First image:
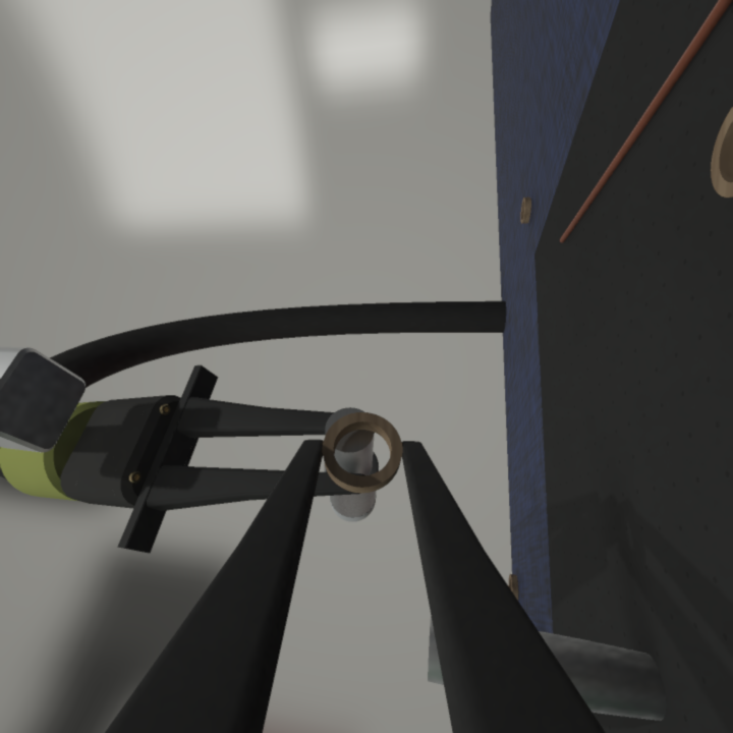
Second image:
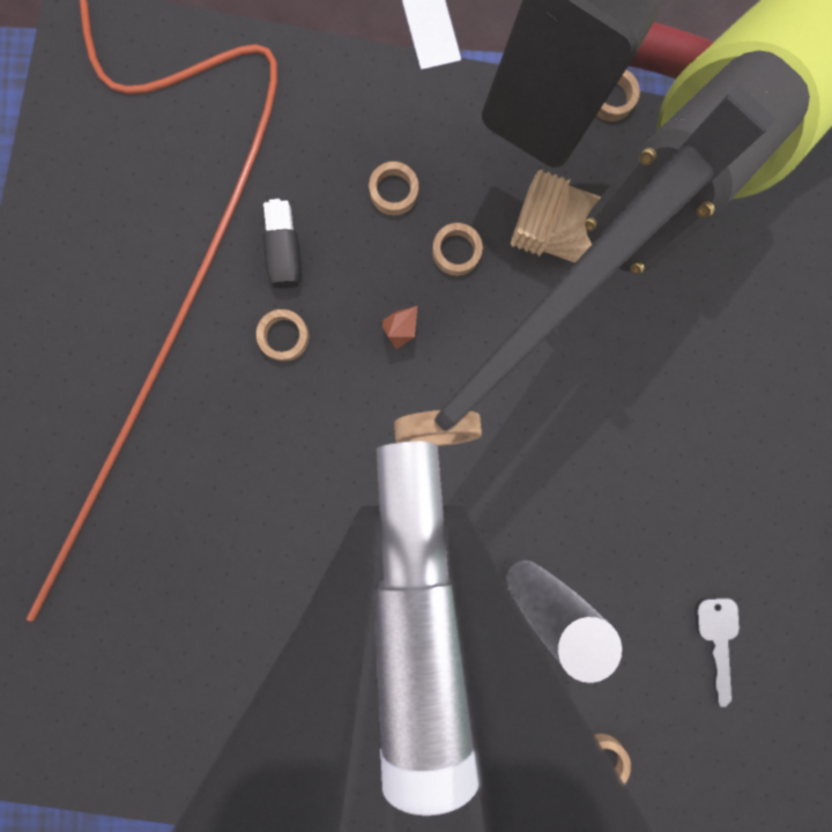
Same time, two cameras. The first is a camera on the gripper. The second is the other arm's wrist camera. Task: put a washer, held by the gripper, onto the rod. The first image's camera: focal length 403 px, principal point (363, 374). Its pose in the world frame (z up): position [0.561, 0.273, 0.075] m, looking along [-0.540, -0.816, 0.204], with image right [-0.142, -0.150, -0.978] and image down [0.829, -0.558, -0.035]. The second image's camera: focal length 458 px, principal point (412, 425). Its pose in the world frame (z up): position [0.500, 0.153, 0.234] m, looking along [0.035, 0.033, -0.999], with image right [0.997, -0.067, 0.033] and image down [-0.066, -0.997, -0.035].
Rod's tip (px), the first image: (349, 429)
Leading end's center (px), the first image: (362, 454)
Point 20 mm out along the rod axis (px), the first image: (348, 400)
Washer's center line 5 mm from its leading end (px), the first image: (362, 448)
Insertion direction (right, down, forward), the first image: [-0.01, 0.54, 0.84]
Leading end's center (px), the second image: (438, 439)
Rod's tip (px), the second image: (406, 447)
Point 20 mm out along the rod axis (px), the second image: (402, 377)
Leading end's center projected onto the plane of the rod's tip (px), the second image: (439, 447)
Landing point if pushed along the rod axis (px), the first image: (362, 457)
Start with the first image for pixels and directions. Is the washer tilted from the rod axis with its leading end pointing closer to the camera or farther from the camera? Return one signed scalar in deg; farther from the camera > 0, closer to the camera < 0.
0
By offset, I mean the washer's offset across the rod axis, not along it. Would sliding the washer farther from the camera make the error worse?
No
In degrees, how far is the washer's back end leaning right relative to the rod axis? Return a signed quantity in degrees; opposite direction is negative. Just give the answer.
0
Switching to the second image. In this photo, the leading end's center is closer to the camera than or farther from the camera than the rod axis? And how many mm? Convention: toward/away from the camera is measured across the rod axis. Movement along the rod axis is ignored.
Farther, 6 mm
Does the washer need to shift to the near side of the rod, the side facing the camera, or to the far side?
near
